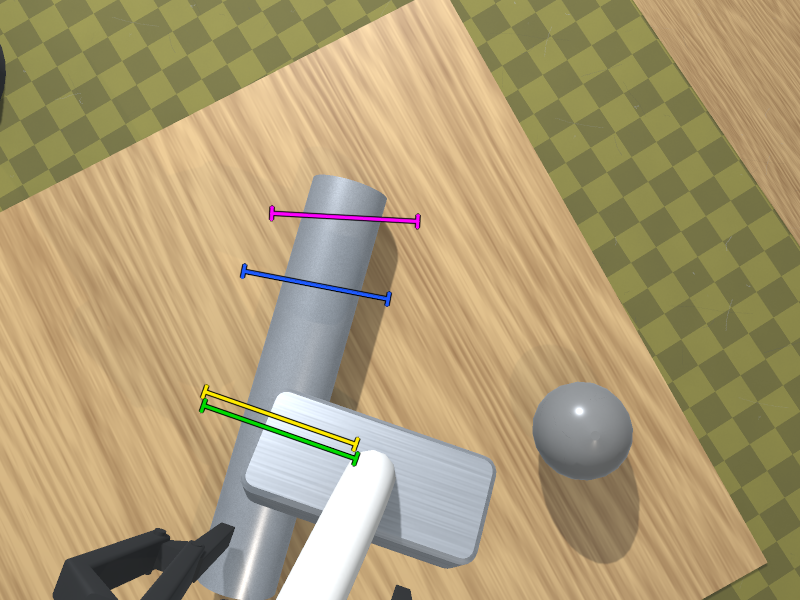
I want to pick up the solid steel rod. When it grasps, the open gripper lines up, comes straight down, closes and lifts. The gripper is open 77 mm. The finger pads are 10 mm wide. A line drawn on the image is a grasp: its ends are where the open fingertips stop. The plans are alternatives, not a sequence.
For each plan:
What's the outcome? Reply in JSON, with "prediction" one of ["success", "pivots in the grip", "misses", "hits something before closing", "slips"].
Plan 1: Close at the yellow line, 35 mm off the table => {"prediction": "slips"}
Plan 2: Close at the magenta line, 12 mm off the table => {"prediction": "pivots in the grip"}
